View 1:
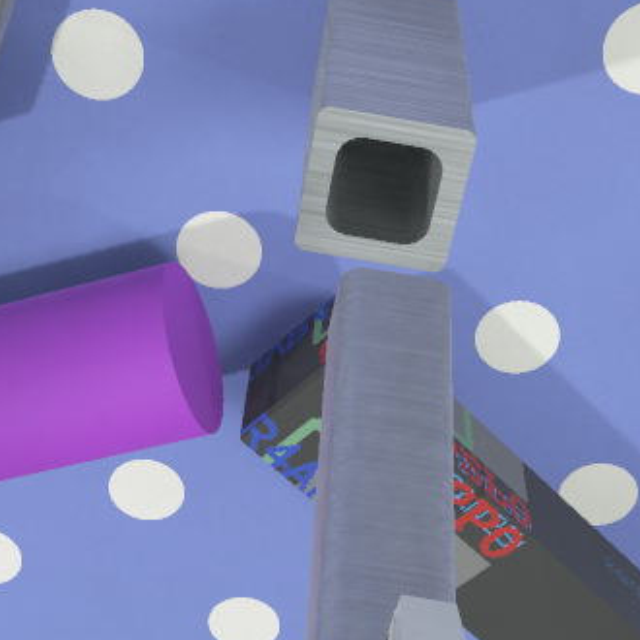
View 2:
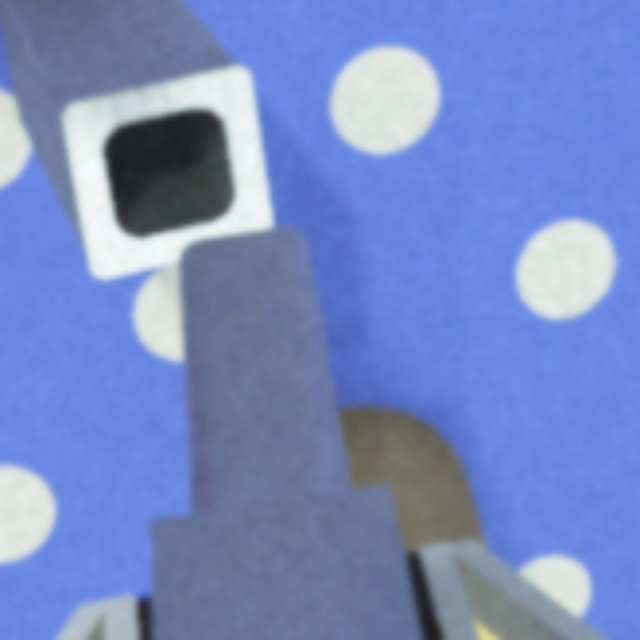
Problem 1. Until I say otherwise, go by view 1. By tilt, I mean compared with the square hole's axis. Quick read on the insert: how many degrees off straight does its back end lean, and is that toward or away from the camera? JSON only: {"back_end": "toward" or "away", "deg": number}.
{"back_end": "away", "deg": 12}
